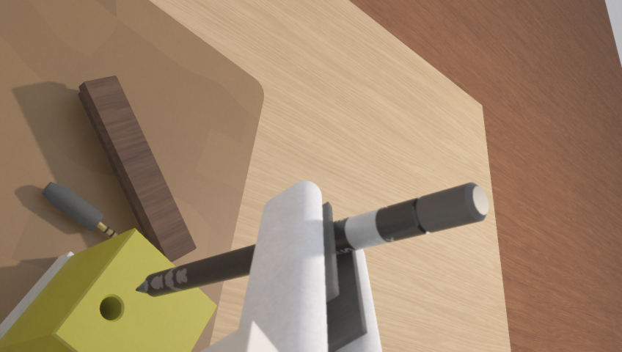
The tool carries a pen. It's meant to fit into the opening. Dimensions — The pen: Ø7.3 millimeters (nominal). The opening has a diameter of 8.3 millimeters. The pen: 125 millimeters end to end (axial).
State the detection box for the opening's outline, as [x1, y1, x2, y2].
[100, 296, 122, 320]

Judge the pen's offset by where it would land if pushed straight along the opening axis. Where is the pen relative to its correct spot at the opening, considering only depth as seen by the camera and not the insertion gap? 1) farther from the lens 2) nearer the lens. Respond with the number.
2

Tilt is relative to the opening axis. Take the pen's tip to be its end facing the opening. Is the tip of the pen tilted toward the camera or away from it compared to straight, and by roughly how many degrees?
Away from the camera, 2.1°

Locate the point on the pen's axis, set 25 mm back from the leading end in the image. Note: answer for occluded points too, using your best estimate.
[178, 278]

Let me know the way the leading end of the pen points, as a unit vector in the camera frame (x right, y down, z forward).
[-0.70, 0.26, 0.67]

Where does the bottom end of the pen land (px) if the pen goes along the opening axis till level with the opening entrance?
[101, 300]

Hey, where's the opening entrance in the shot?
[111, 308]

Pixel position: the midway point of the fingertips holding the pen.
[314, 234]

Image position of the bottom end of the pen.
[136, 289]

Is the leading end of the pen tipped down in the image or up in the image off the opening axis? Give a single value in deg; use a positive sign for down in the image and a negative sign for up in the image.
-1.4

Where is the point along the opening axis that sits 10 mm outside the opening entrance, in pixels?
[126, 303]

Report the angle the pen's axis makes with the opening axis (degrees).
2.5

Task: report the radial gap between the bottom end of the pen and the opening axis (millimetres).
4.6
